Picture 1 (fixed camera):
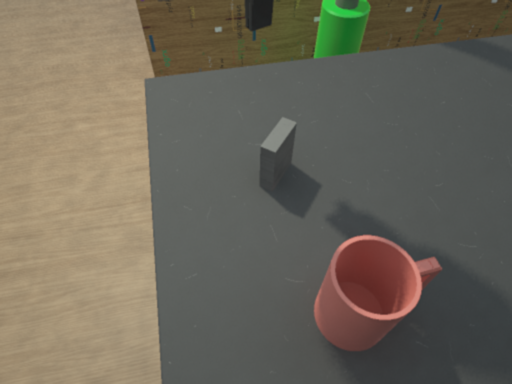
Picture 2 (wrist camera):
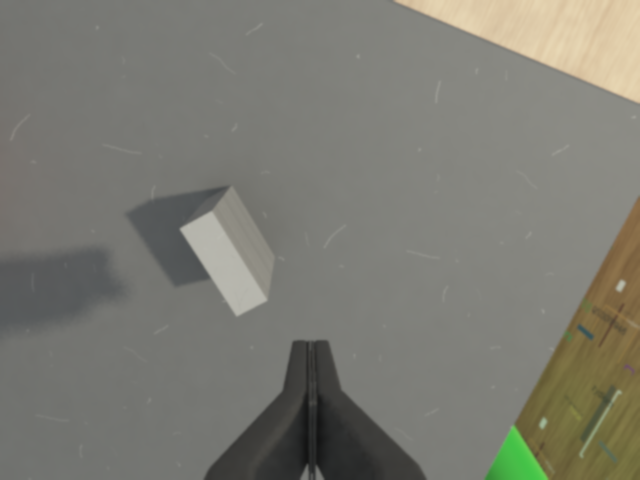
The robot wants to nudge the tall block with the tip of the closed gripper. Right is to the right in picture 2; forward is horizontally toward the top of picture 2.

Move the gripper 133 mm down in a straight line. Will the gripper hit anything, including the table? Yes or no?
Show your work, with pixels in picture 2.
Path of the gripper's tip: (310, 375) to (306, 244)
Height above the table: 179 mm to 45 mm
Nothing is in the way.
Answer: No
